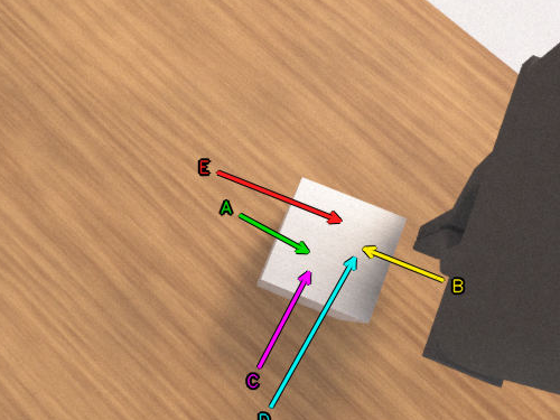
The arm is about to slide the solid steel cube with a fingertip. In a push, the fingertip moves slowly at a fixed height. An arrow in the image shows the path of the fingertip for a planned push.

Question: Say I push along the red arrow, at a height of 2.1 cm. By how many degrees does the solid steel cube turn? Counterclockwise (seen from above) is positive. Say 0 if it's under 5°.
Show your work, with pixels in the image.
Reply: The push goes from (218, 172) to (339, 220).
In the image, it goes mostly right.
The center of mass is at (322, 255).
The push's line passes above the center of mass.
Pushing right, above the center of mass, turns it clockwise.
Answer: -30
